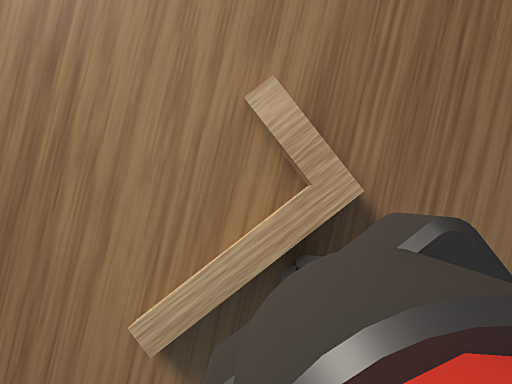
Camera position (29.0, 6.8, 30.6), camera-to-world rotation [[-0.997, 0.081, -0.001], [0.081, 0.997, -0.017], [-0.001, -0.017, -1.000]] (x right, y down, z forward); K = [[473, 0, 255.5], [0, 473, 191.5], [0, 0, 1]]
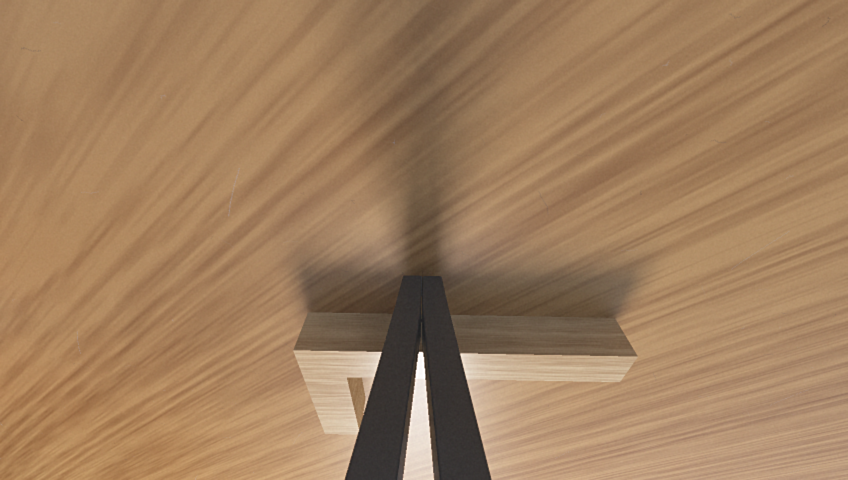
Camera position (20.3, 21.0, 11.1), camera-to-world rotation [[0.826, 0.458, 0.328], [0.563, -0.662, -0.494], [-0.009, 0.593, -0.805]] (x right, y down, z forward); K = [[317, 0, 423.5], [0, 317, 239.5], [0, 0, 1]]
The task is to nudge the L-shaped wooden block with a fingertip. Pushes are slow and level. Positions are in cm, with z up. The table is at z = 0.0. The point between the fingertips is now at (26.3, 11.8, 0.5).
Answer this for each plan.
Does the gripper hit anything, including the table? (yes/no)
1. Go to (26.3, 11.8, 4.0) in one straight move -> no
